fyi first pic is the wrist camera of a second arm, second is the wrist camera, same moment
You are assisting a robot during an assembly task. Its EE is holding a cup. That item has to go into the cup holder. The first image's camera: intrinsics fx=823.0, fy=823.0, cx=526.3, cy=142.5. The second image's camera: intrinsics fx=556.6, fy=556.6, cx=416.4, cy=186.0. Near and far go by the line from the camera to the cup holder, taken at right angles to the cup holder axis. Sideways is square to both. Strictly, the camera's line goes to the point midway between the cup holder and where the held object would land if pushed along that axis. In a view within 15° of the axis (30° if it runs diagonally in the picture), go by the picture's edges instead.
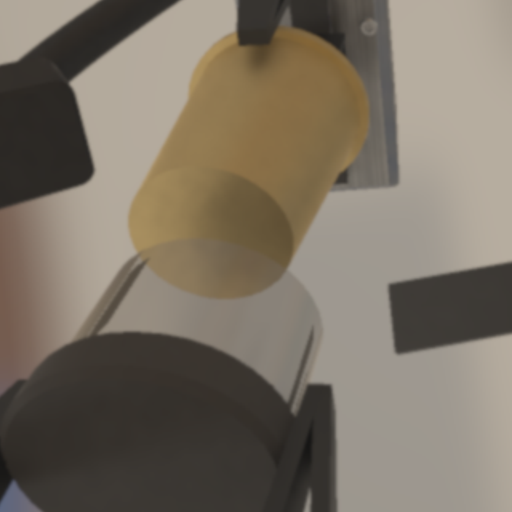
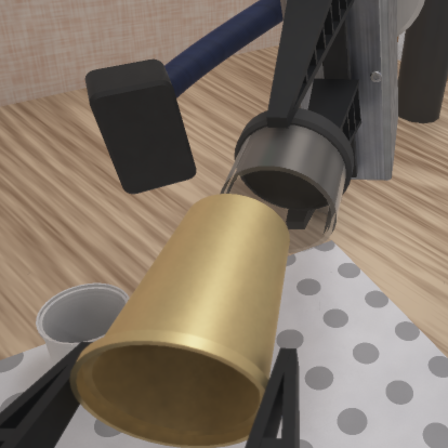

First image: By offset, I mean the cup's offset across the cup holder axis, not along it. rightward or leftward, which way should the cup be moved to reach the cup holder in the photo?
rightward

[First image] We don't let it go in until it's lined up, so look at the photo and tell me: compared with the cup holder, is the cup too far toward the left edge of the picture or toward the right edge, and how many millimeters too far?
Toward the left edge, 6 mm

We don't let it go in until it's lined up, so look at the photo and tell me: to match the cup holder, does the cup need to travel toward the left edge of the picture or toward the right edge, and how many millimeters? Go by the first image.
Toward the right edge, 6 mm

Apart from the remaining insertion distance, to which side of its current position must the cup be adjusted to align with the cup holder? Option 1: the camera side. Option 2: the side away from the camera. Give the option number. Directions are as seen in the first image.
2

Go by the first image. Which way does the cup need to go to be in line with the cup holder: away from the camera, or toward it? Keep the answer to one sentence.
It needs to go away from the camera.

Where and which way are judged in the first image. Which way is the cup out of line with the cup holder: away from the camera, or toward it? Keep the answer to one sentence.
It is out of line toward the camera.

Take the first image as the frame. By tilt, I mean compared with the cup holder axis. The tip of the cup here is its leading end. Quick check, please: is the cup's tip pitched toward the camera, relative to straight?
Yes

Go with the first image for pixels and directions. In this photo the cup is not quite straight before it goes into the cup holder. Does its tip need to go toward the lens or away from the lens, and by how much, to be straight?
Away from the lens, 2°

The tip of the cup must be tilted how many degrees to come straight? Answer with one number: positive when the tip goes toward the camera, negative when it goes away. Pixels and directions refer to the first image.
-2°
